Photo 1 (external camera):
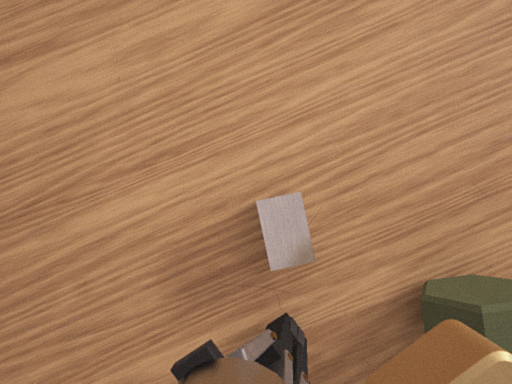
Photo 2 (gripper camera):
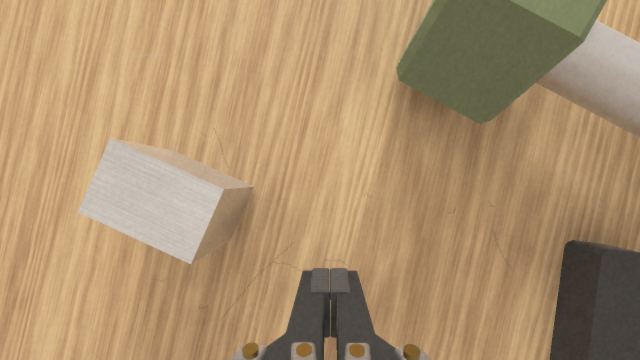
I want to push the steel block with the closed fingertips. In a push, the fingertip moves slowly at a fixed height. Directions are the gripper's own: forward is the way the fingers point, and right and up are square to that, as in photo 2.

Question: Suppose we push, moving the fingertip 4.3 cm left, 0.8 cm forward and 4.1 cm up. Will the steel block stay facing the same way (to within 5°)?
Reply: No.
